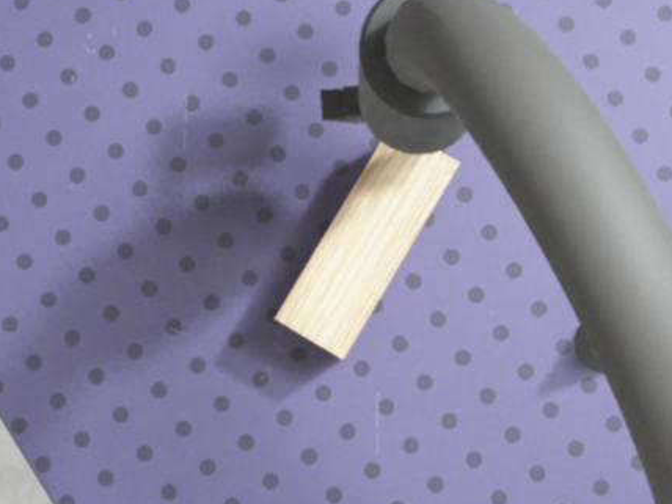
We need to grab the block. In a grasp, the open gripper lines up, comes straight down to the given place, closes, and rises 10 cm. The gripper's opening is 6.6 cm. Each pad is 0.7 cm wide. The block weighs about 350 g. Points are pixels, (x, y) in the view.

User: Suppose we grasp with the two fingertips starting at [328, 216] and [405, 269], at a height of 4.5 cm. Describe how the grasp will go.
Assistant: It's held firmly, and lifts cleanly.
